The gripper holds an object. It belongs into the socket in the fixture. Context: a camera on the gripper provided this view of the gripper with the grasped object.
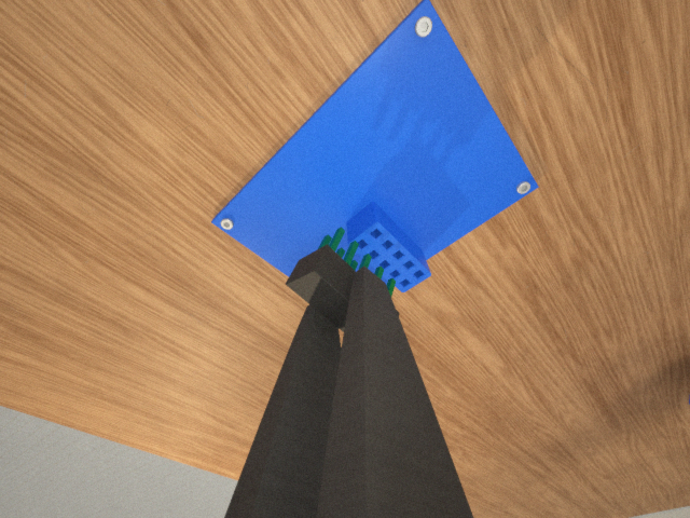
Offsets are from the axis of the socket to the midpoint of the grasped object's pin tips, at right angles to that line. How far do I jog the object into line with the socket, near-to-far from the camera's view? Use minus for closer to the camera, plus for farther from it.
+10.7 mm

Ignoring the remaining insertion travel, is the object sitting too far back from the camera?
No.

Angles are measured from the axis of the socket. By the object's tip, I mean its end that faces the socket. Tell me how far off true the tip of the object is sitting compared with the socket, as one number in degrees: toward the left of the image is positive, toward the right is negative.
-21°

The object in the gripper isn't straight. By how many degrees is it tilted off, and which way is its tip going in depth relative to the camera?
5°, tip toward the camera

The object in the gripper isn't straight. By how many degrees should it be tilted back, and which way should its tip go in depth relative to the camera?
5°, tip away from the camera

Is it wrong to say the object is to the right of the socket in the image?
Yes
